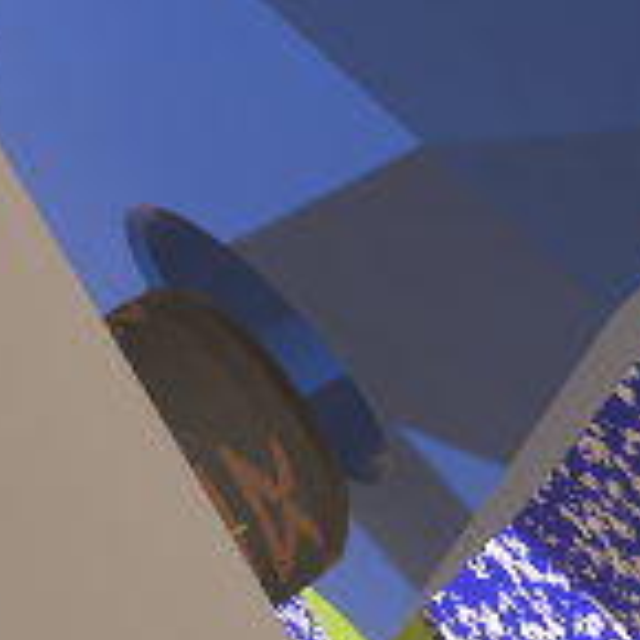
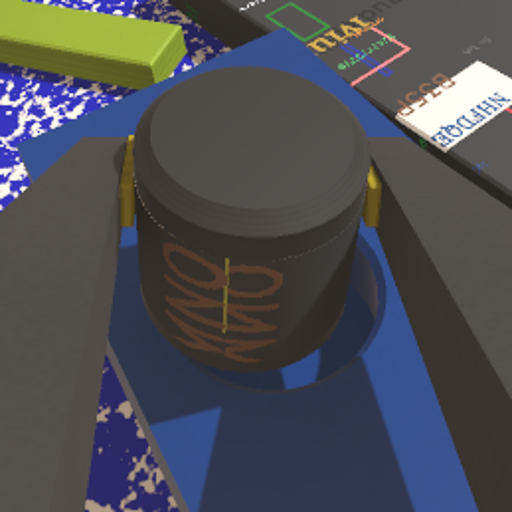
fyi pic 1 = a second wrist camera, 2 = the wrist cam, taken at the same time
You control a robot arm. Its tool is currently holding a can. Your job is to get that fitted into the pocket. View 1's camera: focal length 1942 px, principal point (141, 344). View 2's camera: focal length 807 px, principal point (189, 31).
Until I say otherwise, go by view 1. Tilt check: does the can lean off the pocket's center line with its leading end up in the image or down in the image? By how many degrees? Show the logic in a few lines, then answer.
Leading end at (259, 413)
10 mm back along its center line: (161, 480)
If it were straight, that would be at (172, 495)
The difference has a component of 18.3 px up in the image
At about 12.4 px/mm, that's 18.3 / 12.4 = 1.5 mm
Its tail end leans asin(1.5 / 10) = 9° that way, so its leading end points down in the image
=> Down, 9°
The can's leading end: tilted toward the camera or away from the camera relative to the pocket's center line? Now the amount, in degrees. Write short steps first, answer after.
If it were straight, the can would be seen about 75° from end-on
It's seen about 73° from end-on
Its tail end leans 75 - 73 = 2° toward the camera, so its leading end points away from the camera
=> Away, 2°
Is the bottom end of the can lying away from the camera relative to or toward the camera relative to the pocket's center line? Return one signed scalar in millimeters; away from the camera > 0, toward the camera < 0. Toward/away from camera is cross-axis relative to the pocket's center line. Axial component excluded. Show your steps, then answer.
View 1: leading end at (259, 413), pocket at (253, 347)
View 2: leading end at (242, 286), pocket at (272, 287)
Let g be the gap along the axis, d the offset away from view 1's camera, and s the offset downward in view 1
s ≈ 4.3 mm
In view 1 it looks 3.4 mm out along the axis: 0.96 g + 0.28 d = 3.4
In view 2 it looks 0.7 mm out along the axis: 0.59 g + 0.79 d - 0.18 s = 0.7
Solving: g = 3.8 mm, d = -1.0 mm
=> -1.0
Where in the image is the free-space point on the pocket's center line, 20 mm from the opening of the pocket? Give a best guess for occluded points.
(79, 509)
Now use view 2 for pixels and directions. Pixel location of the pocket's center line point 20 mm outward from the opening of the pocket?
(257, 188)
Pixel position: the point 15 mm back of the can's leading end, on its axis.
(246, 210)
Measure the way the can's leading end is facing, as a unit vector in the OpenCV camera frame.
[0.00, 0.81, 0.59]
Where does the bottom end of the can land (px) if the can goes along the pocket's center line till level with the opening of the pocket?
(245, 303)
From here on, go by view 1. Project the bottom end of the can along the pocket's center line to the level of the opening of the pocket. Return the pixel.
(291, 382)
